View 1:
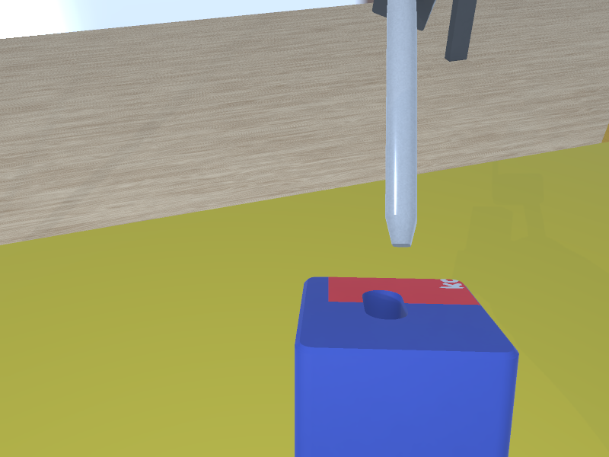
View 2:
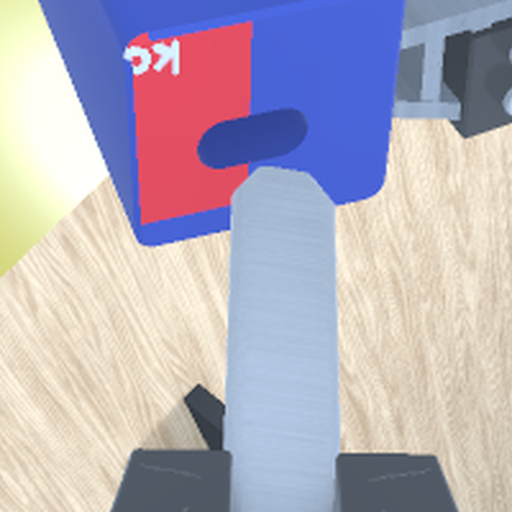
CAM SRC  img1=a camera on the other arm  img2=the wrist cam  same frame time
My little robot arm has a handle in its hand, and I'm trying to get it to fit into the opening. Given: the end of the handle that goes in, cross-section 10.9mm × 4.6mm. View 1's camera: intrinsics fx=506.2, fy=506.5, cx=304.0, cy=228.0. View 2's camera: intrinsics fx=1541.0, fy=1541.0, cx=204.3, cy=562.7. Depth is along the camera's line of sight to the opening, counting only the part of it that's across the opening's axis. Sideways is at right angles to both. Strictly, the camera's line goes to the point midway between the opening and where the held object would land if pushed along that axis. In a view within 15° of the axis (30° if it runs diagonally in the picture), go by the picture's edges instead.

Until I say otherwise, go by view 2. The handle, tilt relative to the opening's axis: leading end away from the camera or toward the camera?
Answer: Away
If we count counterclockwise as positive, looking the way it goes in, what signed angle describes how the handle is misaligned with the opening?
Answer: -10.6°
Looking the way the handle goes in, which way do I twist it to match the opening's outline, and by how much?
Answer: Counterclockwise, 10.6°
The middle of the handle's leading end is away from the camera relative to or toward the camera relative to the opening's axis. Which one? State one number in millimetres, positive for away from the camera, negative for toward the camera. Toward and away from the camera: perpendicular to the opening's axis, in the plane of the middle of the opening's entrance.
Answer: -2.1
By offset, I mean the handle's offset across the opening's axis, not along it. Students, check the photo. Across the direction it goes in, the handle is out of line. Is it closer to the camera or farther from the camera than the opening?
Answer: Closer
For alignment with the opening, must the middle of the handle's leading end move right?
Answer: No
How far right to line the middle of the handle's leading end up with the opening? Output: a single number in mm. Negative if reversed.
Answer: -1.0
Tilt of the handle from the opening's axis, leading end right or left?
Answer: Right
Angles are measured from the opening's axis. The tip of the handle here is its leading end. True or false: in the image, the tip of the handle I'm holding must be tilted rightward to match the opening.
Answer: False
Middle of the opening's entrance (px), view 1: (384, 303)
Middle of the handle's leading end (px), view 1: (401, 245)
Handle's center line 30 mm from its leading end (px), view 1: (402, 59)
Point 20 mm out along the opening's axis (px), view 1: (389, 177)
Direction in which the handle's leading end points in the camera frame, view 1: [-0.03, 0.99, -0.11]
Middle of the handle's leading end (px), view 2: (283, 179)
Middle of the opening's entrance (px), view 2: (252, 138)
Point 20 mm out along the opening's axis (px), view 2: (314, 261)
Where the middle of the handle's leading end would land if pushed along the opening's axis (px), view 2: (254, 122)
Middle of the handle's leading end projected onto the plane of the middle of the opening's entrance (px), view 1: (398, 304)
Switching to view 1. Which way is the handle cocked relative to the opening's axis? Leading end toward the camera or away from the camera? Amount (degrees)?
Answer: Toward, 19.0°
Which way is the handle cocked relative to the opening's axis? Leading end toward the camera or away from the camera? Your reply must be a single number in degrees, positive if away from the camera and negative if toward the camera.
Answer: -19.0
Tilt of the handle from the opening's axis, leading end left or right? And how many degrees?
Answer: Right, 2.2°
